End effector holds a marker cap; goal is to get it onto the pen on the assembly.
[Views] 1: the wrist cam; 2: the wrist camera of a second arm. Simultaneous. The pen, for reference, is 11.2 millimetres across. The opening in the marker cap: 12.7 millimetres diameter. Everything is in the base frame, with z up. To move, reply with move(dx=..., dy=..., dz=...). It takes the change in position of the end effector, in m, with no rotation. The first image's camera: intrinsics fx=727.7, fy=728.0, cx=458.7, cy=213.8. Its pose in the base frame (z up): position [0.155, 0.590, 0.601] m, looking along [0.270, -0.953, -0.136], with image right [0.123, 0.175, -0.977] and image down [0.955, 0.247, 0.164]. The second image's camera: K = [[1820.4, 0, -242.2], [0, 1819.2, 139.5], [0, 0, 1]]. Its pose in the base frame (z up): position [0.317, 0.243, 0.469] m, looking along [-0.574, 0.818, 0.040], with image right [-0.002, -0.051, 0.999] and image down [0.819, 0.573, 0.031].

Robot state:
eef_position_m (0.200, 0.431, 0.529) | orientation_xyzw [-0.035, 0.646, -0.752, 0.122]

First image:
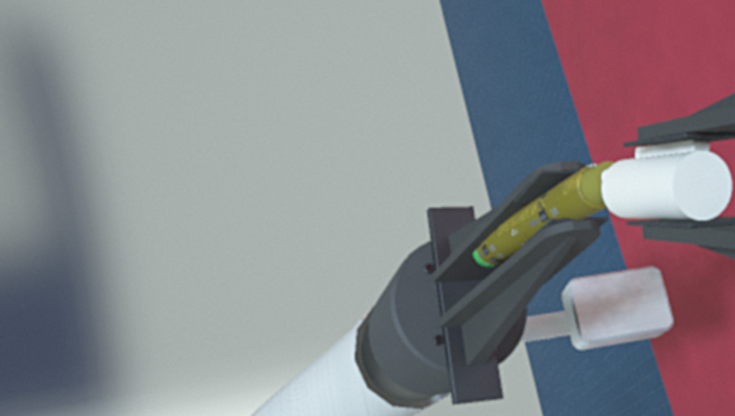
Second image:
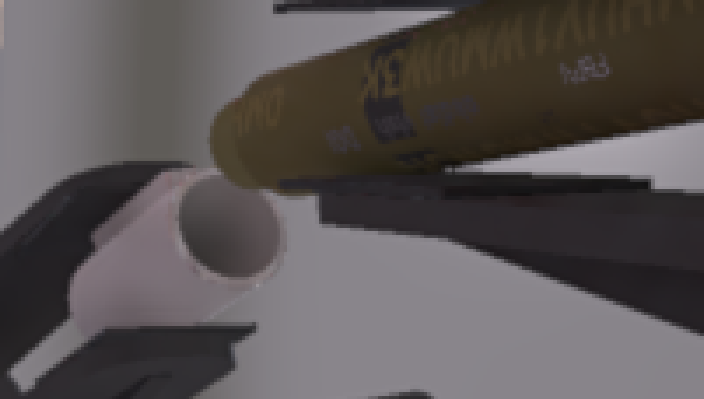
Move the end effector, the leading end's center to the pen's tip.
move(dx=-0.001, dy=-0.014, dz=-0.004)

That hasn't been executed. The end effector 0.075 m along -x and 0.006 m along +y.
move(dx=-0.075, dy=0.006, dz=0.000)
